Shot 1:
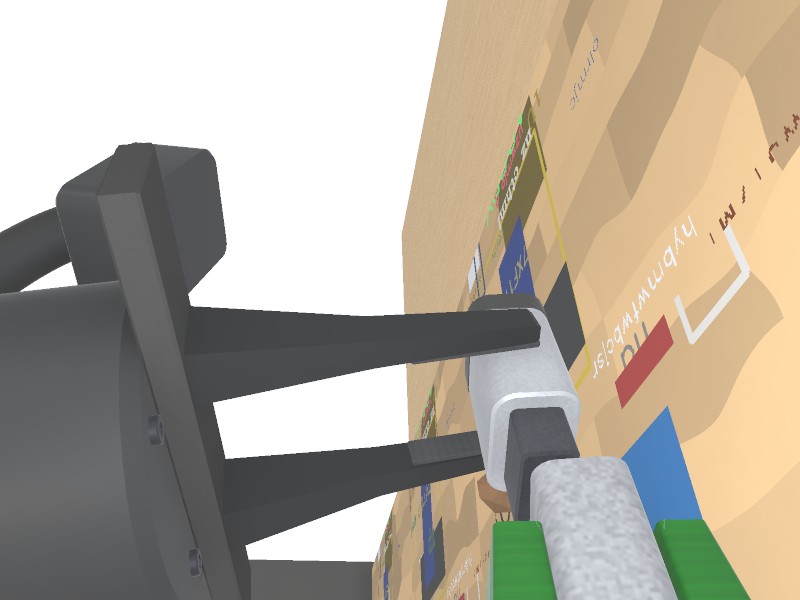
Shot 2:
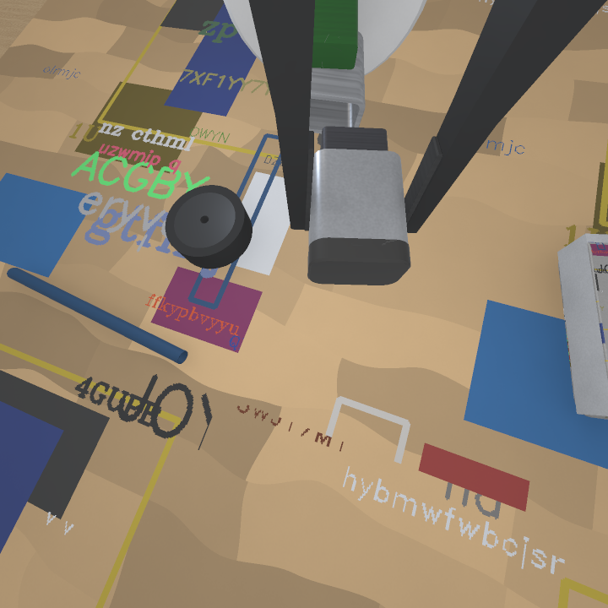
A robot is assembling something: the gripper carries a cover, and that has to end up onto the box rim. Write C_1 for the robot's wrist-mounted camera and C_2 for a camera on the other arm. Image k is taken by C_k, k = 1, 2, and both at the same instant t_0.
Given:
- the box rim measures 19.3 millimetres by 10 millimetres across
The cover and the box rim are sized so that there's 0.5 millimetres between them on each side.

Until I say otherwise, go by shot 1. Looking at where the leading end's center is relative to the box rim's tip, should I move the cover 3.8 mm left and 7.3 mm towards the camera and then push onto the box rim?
No. That move goes the wrong way. Swing the cover's tail end 3° right, pivoting on its leading end. Turn it 4° clockwise, as seen from its tail end. Move the cover 3.8 mm left and 7.3 mm away from the camera. Then slide it straight on.
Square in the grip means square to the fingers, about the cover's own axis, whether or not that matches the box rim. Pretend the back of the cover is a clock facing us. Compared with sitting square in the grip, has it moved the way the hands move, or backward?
It has moved backward, 5°.
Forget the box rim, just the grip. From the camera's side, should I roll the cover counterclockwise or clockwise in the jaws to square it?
clockwise
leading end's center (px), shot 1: (576, 509)
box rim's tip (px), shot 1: (545, 490)
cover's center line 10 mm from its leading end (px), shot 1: (591, 566)
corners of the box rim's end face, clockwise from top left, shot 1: (521, 452), (580, 449), (567, 524), (513, 527)
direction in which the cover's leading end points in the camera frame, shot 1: [0.00, -0.55, 0.83]
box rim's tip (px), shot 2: (352, 141)
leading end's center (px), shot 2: (325, 116)
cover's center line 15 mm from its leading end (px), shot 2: (326, 79)
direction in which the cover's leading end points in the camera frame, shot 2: [-0.02, 0.98, -0.22]
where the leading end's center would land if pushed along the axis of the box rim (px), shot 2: (325, 144)
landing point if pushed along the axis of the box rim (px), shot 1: (558, 457)
